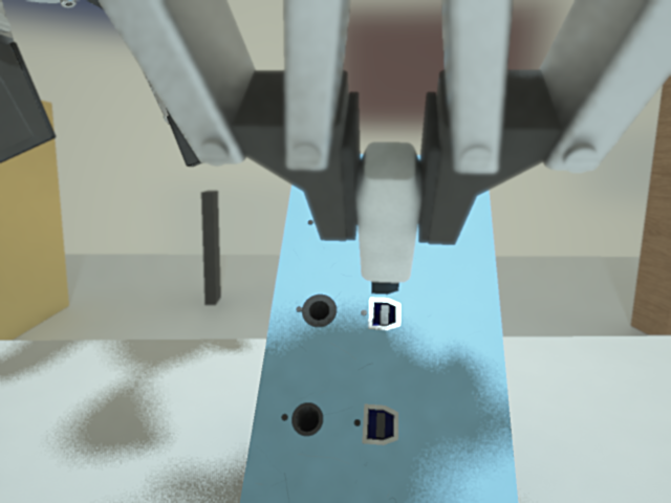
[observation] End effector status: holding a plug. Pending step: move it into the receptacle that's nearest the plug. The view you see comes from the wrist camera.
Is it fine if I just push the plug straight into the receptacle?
Yes. It's lined up and straight, so guide it straight in.

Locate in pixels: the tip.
(385, 281)

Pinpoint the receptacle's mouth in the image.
(384, 313)

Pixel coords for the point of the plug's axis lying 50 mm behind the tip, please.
(389, 161)

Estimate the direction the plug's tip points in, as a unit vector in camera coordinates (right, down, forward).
[0.07, 0.50, 0.86]

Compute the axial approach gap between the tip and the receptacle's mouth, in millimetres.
24.0 mm

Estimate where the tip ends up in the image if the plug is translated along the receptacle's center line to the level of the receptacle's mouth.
(384, 313)

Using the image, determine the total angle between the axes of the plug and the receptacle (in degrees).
0 degrees
